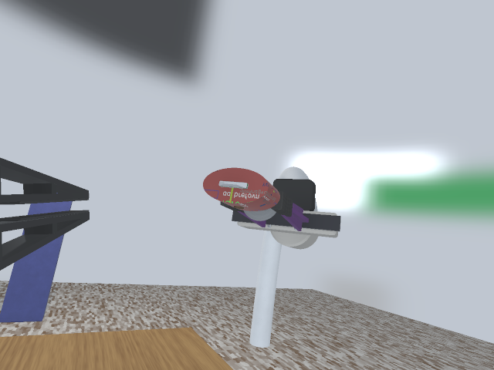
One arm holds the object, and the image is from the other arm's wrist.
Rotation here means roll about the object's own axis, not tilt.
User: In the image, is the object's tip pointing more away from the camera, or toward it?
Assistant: toward

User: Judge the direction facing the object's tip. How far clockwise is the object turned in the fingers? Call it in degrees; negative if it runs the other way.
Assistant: 2
